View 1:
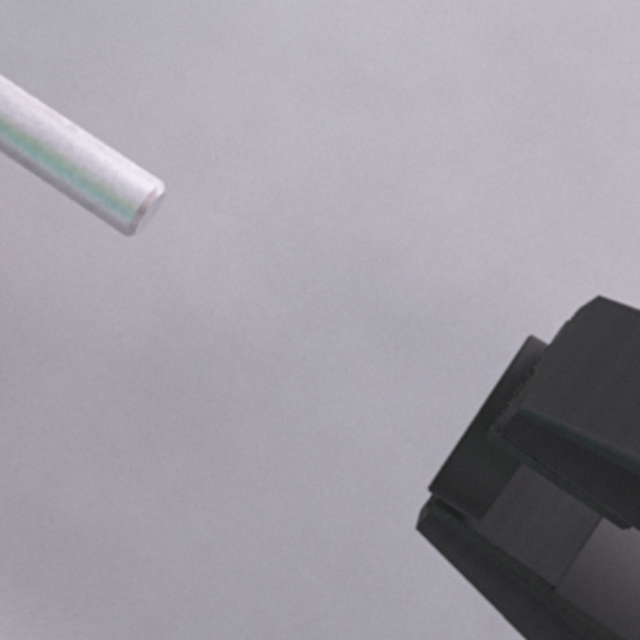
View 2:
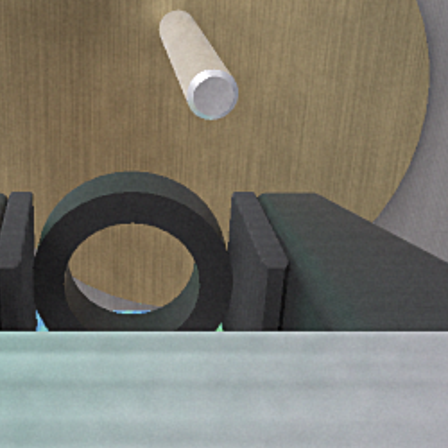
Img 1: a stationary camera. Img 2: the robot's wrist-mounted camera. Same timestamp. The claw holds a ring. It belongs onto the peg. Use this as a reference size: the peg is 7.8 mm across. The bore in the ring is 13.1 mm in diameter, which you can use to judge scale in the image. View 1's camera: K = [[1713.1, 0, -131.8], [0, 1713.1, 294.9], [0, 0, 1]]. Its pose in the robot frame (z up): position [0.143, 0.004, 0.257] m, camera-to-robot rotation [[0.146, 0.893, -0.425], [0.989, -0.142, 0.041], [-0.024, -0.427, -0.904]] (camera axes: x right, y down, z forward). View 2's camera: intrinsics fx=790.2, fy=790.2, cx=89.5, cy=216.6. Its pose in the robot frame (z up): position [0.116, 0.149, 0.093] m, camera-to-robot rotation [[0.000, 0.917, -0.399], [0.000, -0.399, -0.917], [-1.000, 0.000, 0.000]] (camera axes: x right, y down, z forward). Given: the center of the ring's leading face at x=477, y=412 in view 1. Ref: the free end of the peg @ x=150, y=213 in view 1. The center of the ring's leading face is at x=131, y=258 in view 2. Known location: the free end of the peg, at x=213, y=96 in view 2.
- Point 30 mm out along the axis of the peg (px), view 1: x=365, y=356
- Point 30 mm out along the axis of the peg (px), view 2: x=250, y=165
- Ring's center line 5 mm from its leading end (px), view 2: x=131, y=280
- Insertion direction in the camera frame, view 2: [0.00, -0.41, 0.91]
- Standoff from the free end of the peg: 43.1 mm
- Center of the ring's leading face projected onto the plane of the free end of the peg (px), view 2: x=117, y=131
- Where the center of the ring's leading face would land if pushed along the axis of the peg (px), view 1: x=138, y=187

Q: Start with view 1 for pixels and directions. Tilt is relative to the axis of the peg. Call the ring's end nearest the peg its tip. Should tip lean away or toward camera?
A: toward

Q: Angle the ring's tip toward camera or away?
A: toward

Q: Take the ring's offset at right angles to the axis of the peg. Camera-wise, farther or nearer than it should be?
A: Nearer

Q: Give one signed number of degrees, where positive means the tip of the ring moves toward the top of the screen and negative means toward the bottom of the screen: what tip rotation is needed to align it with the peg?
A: 2.4

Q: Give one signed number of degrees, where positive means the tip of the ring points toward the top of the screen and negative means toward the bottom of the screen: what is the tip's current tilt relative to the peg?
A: -2.4

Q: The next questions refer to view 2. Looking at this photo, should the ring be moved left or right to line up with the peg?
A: It should be moved right.
